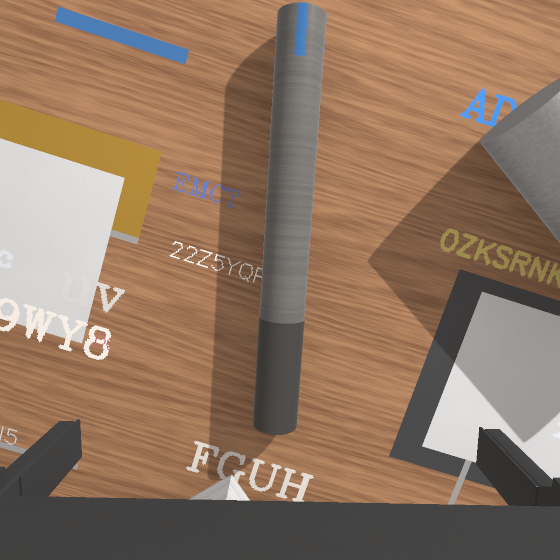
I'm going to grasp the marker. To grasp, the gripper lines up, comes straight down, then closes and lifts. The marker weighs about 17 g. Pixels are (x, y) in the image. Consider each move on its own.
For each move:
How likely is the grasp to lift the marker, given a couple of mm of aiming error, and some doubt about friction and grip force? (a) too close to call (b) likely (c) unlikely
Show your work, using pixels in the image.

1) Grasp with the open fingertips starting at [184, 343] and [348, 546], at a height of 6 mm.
Way in: clear.
The fingers overlap it by 9 mm from their tips.
They only catch its edge, so the first finger pushes it aside.
Answer: c

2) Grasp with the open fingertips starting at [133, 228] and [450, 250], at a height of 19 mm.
Way in: clear.
Between the pads: nothing. They close 3 mm short of it.
Answer: c
